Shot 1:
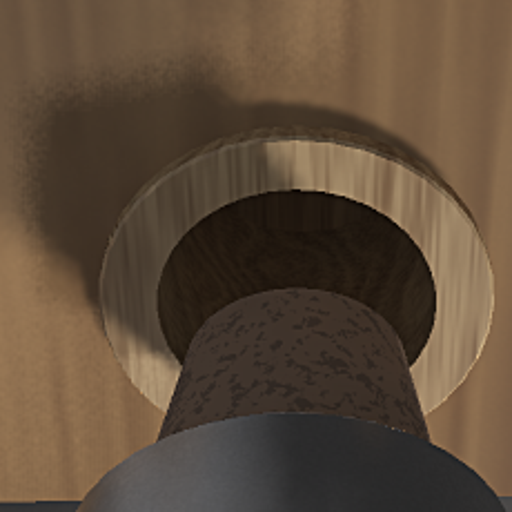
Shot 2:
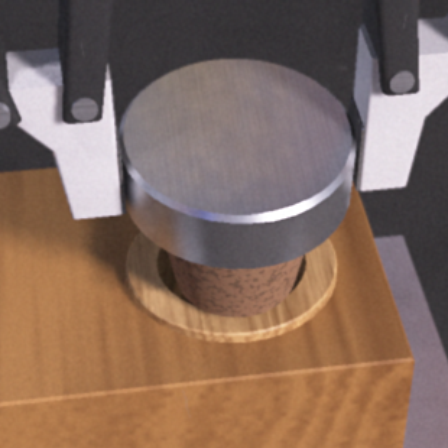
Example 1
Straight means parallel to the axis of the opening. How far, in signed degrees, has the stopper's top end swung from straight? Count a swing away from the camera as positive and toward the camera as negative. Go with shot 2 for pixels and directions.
-6.6°
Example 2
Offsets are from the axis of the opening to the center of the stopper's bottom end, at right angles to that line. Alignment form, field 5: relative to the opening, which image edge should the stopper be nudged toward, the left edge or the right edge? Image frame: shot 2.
Left edge
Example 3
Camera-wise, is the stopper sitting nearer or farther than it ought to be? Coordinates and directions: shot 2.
nearer
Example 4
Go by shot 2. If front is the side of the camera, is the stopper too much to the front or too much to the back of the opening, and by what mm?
Too much to the front, 6.7 mm.
